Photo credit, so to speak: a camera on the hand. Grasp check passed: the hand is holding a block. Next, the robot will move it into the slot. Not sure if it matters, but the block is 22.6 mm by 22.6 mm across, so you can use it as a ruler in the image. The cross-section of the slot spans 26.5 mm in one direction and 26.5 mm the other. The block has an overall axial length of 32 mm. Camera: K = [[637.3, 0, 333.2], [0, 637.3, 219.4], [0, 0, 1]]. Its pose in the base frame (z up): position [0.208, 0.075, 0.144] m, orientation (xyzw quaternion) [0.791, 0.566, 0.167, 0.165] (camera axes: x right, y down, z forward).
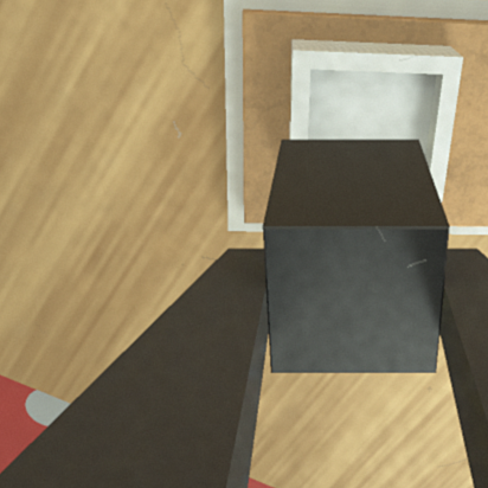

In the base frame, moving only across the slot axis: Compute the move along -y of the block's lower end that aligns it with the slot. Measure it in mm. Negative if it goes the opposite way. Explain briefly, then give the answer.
Move right ≈ 7.7 mm, along [0.01, 1.00, 0.00]
Move to the far side ≈ -0.6 mm, along [1.00, -0.01, 0.00]
y: 7.7 × 1.0 + -0.6 × -0.01 = 7.7 mm
Answer: -7.7
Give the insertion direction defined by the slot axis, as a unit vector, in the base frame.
[0.00, 0.00, -1.00]
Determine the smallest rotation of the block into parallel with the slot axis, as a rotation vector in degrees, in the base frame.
[-4, 1, 0]
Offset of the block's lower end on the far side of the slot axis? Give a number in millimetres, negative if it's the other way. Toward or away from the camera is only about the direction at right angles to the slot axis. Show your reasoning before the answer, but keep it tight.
Leading end at (349, 200), slot at (372, 135)
Gap along the axis ≈ 25.2 mm
Pushed straight in, it lands at (337, 149)
Its miss has a component of 2.7 px to the far side
Scale that way ≈ 4.53 px/mm
Offset = 2.7 / 4.53 = 0.6 mm
Answer: 0.6
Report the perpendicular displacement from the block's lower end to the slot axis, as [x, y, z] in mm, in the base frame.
[-0.5, 7.7, 0.0]
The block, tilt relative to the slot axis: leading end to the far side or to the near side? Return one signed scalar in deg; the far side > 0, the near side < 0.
1
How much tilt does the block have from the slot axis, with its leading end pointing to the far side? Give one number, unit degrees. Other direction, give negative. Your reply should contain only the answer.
1
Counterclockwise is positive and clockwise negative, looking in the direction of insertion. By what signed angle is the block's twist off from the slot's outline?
+3°
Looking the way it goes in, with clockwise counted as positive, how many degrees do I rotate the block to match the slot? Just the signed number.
+3
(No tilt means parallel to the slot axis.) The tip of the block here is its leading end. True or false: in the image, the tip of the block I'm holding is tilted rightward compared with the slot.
True
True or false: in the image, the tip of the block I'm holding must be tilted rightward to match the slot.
False
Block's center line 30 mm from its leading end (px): (354, 297)
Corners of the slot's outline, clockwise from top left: (310, 69), (443, 74), (427, 195), (305, 192)
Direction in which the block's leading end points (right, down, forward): [0.00, -0.45, 0.89]
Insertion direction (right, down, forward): [-0.08, -0.45, 0.89]
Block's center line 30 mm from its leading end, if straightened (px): (371, 297)
